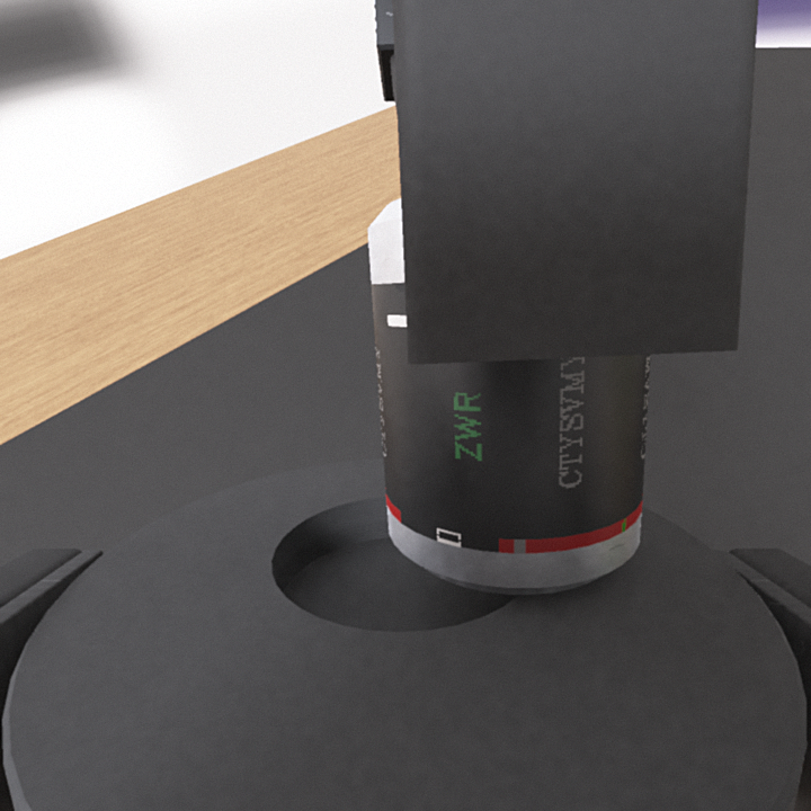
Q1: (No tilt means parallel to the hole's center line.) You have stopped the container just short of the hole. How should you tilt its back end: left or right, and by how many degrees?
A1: Right, 2.2°

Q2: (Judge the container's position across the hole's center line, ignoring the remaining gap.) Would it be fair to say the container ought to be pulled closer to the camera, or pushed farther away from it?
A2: pulled

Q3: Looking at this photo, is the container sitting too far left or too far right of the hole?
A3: It's sitting too far right.

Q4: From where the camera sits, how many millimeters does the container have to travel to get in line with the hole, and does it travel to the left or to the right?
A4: 12.0 mm, to the left

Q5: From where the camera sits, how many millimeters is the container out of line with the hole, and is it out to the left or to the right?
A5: 12.0 mm, to the right
